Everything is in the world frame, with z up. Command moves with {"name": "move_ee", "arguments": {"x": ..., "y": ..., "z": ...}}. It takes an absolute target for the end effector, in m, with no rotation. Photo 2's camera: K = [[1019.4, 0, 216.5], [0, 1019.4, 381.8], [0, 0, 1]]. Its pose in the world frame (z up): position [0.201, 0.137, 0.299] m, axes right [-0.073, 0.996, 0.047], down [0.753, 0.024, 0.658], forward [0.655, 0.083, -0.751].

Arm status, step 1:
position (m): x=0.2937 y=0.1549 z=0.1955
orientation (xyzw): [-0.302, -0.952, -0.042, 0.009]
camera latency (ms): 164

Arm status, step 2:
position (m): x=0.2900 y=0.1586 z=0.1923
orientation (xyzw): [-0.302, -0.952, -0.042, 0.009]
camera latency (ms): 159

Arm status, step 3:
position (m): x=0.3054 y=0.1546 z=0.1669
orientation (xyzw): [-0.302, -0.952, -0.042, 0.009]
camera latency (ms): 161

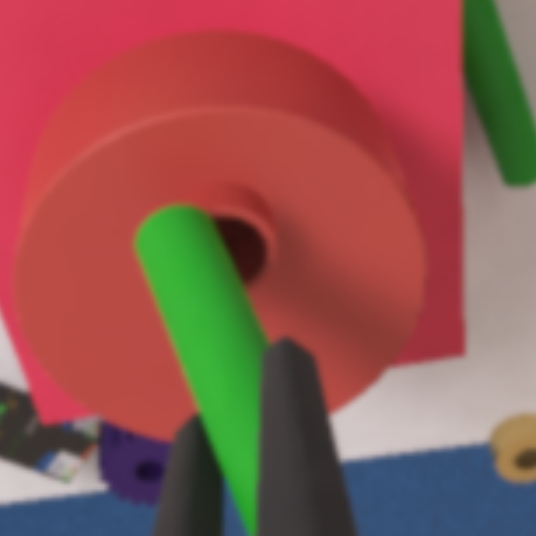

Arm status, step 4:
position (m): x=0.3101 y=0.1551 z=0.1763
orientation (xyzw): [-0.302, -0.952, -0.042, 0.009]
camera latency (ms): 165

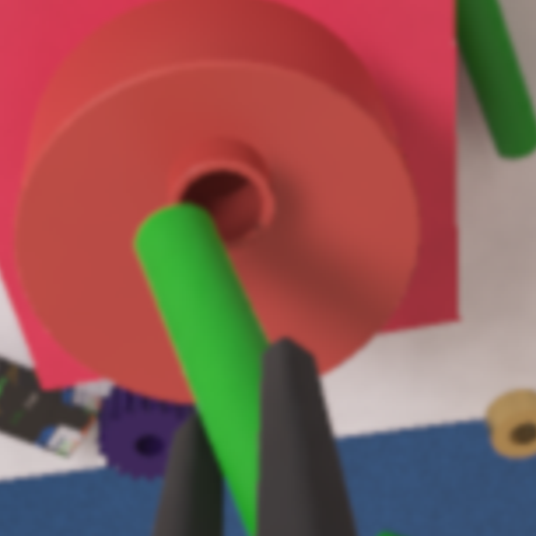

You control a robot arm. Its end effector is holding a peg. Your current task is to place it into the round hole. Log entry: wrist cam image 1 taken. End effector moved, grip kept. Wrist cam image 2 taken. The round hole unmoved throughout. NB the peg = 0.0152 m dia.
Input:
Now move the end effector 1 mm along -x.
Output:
{"name": "move_ee", "arguments": {"x": 0.3091, "y": 0.1551, "z": 0.1763}}

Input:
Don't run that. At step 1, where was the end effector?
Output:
x=0.2937 y=0.1549 z=0.1955

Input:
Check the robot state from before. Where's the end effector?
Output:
x=0.3101 y=0.1551 z=0.1763
